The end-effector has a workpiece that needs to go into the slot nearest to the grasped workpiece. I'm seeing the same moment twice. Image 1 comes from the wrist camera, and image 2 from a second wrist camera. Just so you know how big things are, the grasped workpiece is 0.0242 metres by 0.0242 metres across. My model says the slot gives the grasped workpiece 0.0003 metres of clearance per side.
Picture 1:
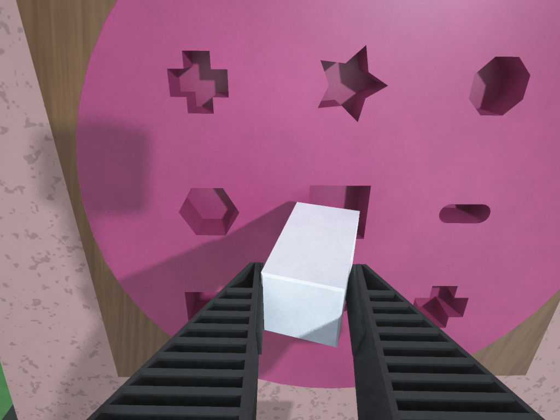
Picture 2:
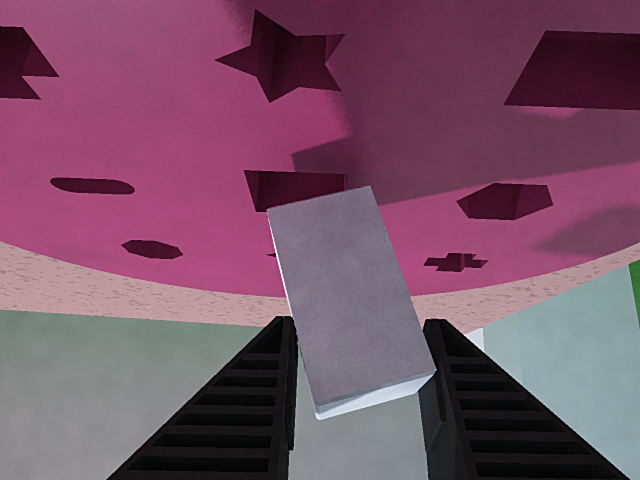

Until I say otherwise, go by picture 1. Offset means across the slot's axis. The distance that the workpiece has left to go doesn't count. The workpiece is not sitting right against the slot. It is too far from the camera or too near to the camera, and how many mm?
Too far from the camera, by 1.8 mm.

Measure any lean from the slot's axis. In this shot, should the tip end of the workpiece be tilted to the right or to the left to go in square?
It should be tilted to the left.

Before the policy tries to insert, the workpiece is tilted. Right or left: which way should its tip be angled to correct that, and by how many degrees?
Left, 18.1 degrees

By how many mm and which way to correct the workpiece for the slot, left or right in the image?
7.0 mm right

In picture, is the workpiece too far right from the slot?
No
